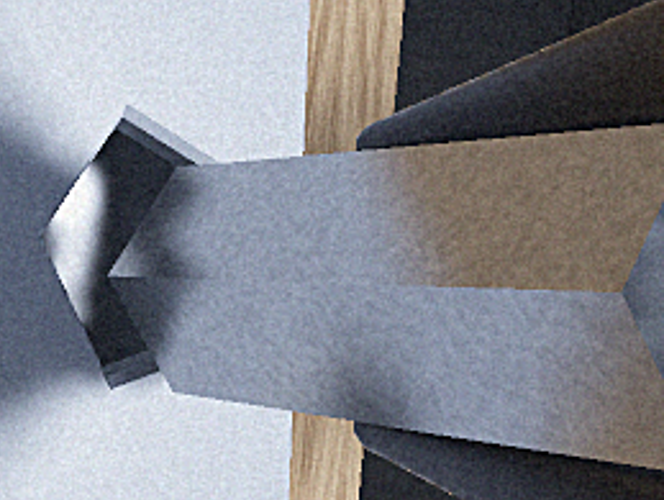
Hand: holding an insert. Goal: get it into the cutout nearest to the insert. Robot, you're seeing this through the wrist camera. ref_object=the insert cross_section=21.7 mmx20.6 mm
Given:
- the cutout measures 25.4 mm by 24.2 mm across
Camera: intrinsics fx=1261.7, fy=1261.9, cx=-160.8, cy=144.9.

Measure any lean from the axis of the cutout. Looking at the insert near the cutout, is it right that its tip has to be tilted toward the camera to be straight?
Yes

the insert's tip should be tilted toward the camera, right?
yes

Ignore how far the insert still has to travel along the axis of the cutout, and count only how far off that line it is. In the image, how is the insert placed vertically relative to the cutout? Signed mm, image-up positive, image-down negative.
-2.9 mm

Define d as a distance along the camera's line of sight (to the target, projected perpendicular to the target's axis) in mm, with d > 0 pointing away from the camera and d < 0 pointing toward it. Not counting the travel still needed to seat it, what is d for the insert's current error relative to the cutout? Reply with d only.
3.7

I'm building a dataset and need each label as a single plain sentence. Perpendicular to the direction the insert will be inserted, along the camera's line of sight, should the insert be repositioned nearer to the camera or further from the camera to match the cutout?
It should be repositioned nearer to the camera.

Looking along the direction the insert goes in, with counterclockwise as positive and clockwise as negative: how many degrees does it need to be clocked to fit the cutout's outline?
-2°
